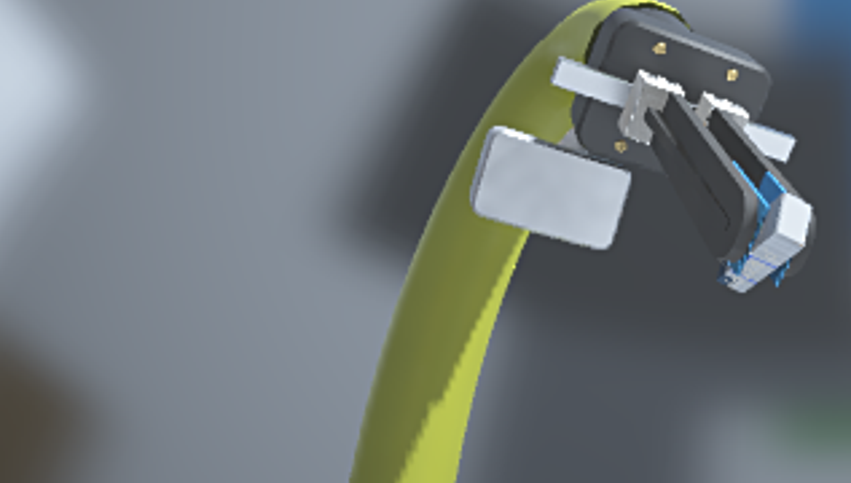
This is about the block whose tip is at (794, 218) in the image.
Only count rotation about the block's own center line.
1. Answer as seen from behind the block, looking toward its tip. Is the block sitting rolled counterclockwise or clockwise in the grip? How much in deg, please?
13° counterclockwise
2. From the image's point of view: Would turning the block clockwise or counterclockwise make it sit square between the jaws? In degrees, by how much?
13° counterclockwise
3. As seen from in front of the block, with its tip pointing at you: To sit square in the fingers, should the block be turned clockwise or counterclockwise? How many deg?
13° counterclockwise
